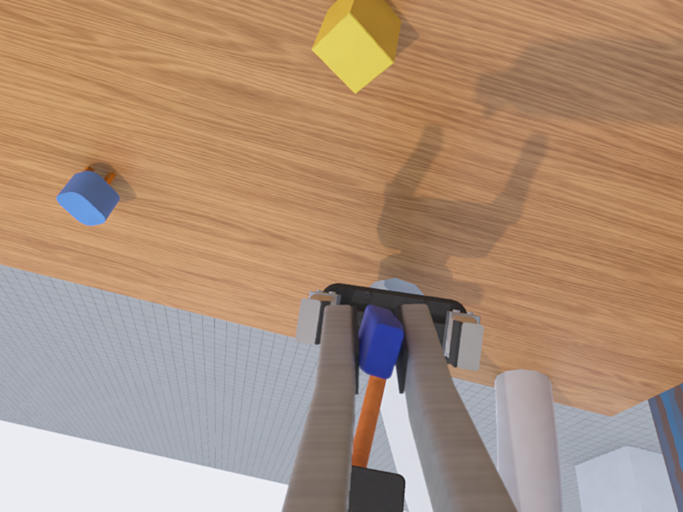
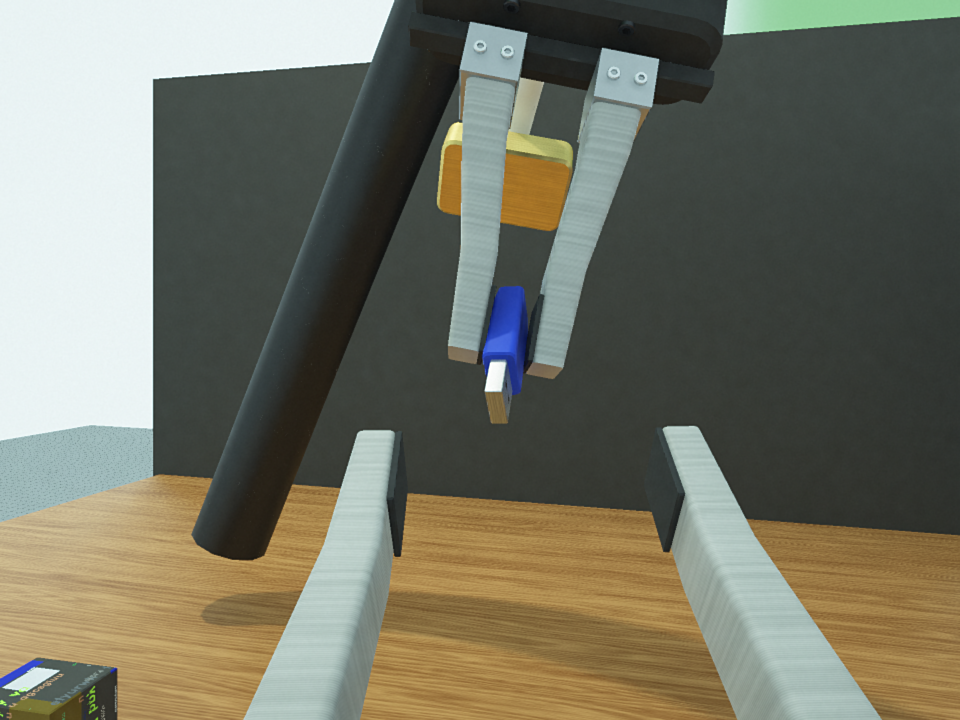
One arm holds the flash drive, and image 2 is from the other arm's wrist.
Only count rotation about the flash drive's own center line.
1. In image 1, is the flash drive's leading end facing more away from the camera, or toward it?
away
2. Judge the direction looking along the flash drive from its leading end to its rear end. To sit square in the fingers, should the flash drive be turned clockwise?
yes
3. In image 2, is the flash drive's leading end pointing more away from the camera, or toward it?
toward
